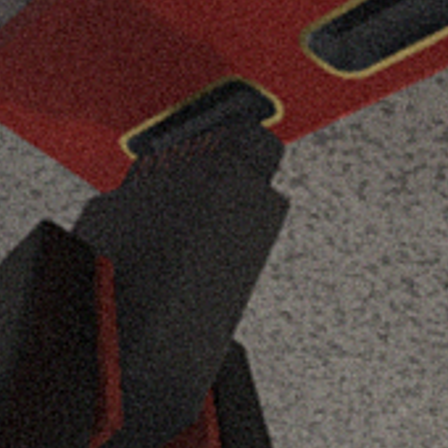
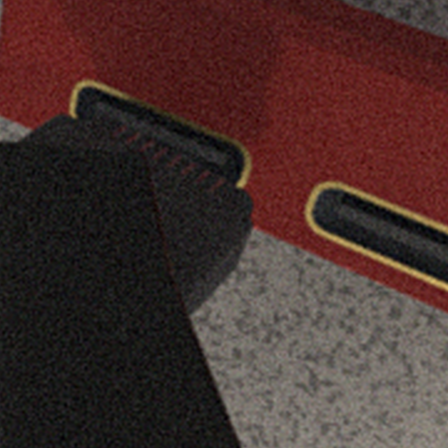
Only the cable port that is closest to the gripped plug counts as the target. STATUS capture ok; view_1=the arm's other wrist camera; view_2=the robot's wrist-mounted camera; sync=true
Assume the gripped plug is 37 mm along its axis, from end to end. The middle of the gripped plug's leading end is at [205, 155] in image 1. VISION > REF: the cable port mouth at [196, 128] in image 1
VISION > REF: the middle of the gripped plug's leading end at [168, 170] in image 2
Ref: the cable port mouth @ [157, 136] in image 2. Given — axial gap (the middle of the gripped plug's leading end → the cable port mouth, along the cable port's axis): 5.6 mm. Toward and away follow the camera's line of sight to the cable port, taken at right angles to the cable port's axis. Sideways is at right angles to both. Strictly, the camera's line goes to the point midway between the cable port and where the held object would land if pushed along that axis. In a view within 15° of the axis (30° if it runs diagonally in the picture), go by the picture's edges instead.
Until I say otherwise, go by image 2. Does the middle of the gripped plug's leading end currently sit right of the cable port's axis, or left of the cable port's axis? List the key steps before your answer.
Tip at [168, 170], cable port at [157, 136]
Gap along the axis ≈ 5.6 mm
Pushed straight in, it lands at [186, 150]
Its miss has a component of 31.2 px right
Scale that way ≈ 7.53 px/mm
Offset = 31.2 / 7.53 = 4.1 mm
So: Right
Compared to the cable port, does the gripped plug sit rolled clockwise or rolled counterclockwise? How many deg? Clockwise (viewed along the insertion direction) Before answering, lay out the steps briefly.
Across its tip, its midline runs from [91, 127] to [251, 215]
Matched to the cable port, that would run from [90, 131] to [252, 211]
So it's rolled about 3° clockwise
So: Clockwise, 3°
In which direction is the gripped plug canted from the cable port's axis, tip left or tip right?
Right
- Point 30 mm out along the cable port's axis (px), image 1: [106, 352]
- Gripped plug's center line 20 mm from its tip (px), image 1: [129, 305]
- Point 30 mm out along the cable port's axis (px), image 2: [45, 254]
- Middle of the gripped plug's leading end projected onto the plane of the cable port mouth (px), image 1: [220, 117]
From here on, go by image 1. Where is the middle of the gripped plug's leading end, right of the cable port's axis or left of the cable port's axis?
Right
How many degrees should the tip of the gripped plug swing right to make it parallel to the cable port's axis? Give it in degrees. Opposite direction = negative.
-5
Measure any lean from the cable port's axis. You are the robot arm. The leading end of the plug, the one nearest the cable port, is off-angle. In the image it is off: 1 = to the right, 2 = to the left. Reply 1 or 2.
1
